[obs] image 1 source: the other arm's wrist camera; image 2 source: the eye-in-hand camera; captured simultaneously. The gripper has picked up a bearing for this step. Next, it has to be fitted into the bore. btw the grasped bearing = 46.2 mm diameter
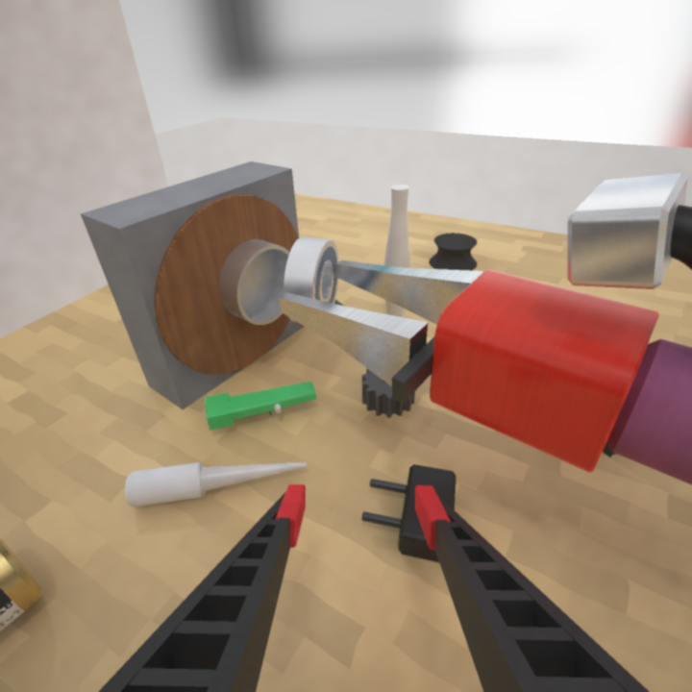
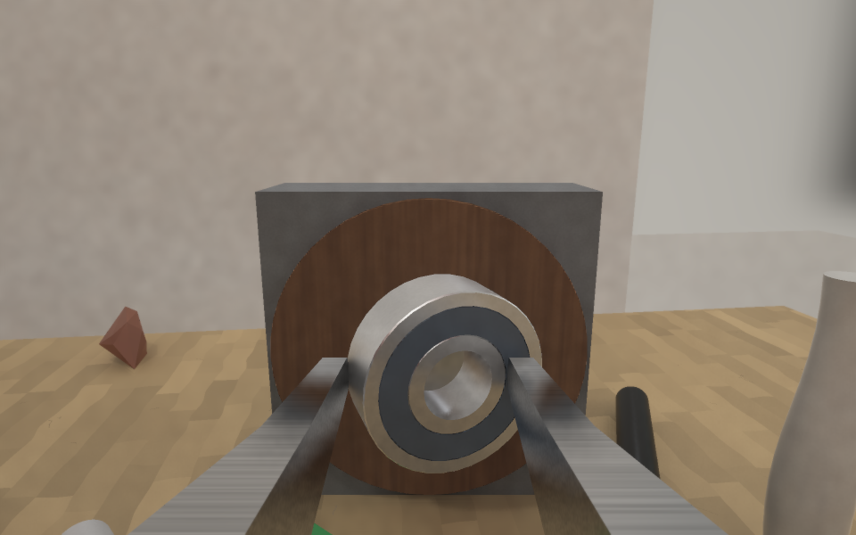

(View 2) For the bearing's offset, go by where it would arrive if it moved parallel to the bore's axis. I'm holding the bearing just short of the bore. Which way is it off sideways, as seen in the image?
Left.
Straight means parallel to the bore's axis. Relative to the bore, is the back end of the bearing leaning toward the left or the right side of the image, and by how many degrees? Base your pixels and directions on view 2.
Toward the right side, 22 degrees
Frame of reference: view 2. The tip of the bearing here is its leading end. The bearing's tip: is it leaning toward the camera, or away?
toward
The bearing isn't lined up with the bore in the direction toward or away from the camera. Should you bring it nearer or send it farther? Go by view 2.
Farther
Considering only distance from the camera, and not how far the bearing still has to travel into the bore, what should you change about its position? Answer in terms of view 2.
Move it farther from the camera
